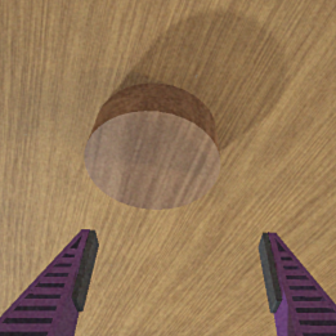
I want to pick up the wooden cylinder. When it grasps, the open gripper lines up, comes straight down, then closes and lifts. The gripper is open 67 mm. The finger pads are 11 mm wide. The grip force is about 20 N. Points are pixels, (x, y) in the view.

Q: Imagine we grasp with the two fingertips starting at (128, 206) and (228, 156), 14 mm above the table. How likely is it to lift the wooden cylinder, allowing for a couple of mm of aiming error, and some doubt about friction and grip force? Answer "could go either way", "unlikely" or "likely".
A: could go either way
